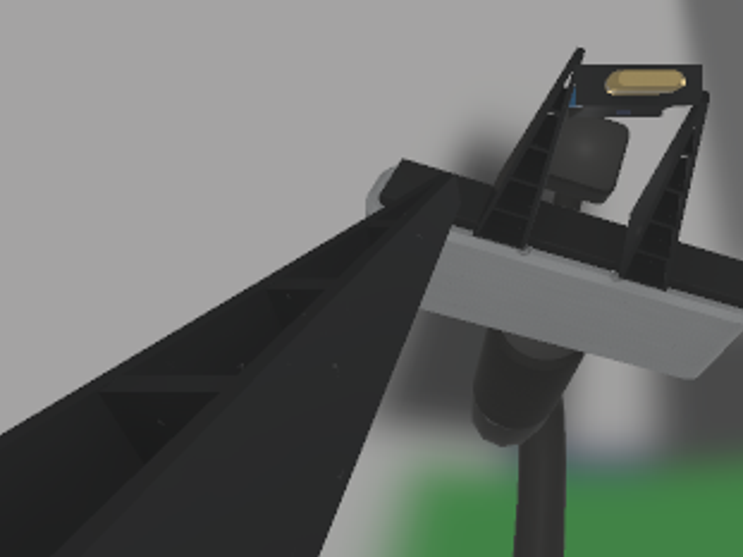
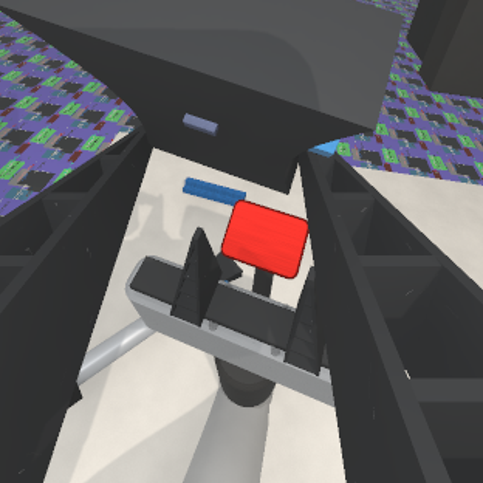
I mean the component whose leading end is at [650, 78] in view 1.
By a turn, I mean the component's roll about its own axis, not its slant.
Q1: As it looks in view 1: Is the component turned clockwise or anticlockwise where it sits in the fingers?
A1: anticlockwise

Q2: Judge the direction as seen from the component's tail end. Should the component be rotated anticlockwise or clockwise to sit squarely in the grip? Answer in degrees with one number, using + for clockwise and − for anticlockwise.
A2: -19

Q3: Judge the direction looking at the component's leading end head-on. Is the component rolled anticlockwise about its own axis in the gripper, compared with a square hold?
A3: yes

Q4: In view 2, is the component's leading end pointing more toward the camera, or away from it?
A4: away
